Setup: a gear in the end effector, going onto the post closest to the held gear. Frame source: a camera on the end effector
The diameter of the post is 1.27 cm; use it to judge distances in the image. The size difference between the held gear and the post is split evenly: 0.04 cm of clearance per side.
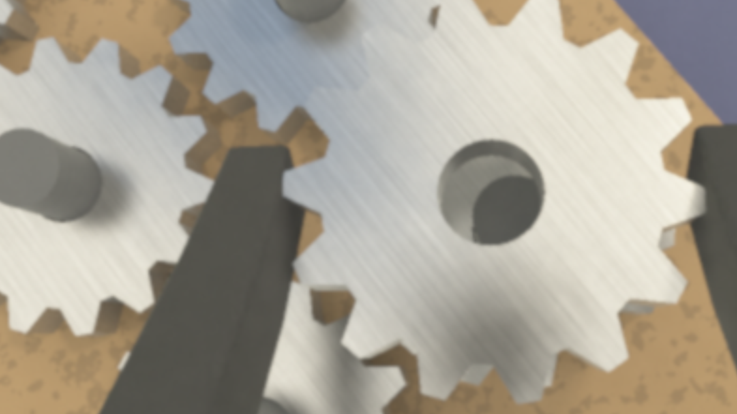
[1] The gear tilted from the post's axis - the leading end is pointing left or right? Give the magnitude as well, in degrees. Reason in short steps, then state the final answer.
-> Leading end at [490, 204]
10 mm back along its center line: [490, 190]
If it were straight, that would be at [490, 191]
The difference has a component of 0.6 px right
At about 8.09 px/mm, that's 0.6 / 8.09 = 0.1 mm
Its back end leans asin(0.1 / 10) = 1° that way, so its leading end points left
Answer: left, 1°
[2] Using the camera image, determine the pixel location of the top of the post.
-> [514, 216]
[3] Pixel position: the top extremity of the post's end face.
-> [514, 175]
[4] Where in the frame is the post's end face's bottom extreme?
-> [514, 259]
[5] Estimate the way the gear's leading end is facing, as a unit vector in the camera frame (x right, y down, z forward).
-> [0.06, 0.10, 0.99]
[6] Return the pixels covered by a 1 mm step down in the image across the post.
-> 6.6
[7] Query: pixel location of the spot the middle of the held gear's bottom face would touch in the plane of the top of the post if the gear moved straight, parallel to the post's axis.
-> [491, 218]
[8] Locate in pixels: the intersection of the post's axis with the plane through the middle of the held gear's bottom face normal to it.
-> [516, 203]
